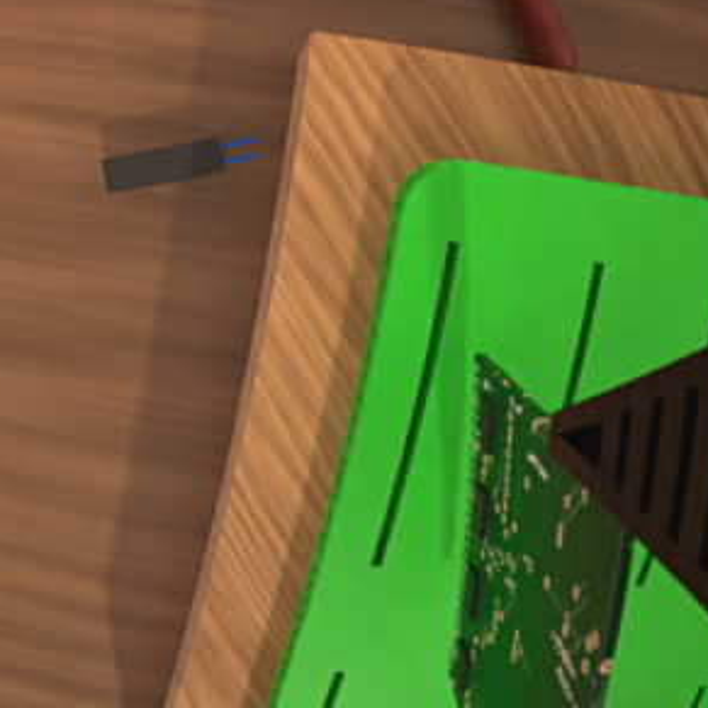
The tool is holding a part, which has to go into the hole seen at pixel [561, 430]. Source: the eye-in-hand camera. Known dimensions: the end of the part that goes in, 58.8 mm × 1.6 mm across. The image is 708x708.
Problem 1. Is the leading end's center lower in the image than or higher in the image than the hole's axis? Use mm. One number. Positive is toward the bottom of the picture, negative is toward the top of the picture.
13
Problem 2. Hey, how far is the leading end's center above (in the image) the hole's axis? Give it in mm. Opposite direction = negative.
-13
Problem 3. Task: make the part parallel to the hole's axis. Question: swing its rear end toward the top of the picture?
no
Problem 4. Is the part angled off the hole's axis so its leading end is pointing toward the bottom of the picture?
yes
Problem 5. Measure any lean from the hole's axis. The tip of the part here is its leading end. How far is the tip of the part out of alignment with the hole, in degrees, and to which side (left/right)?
2 degrees, right
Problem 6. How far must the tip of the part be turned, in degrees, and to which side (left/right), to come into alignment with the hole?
2 degrees, left
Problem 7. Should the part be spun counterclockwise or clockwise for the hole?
Clockwise
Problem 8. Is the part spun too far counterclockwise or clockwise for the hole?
Counterclockwise
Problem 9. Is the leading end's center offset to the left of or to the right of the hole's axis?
left
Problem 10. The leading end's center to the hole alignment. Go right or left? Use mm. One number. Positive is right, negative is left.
18
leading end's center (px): (469, 523)
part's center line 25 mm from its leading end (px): (500, 589)
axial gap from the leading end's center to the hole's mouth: 9 mm
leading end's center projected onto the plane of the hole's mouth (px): (458, 502)
